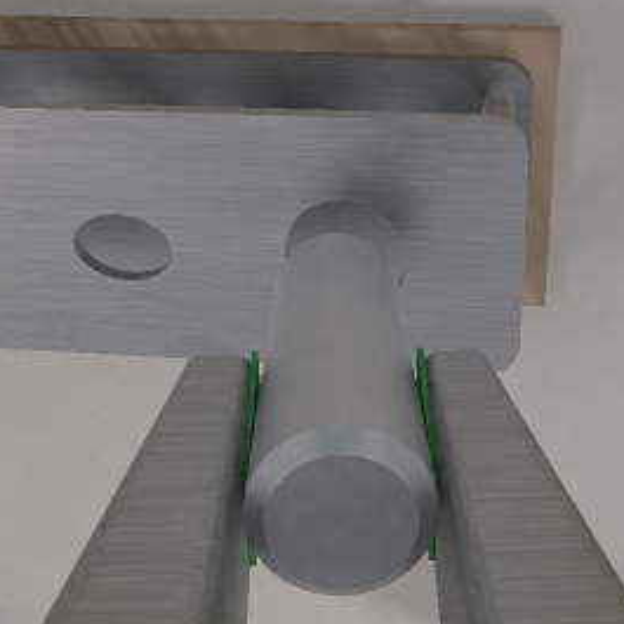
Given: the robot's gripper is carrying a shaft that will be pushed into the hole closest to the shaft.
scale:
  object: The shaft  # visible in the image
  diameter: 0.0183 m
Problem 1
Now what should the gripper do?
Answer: Tilt the shaft's rear end 6.3° left and 14.3° farther from the camera, pivoting on its tip. Move the shaft 1.2 mm farther from the camera. Then push it straight in.
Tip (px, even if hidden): [336, 288]
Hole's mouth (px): [345, 257]
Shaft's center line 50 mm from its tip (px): [339, 433]
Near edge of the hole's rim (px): [363, 205]
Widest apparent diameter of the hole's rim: 124 px
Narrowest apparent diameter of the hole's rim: 107 px
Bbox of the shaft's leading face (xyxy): [288, 242, 383, 333]
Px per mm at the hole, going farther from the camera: 5.4
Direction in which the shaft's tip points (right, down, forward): [-0.07, -0.39, 0.92]
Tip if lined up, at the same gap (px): [331, 294]
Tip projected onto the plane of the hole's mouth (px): [349, 251]
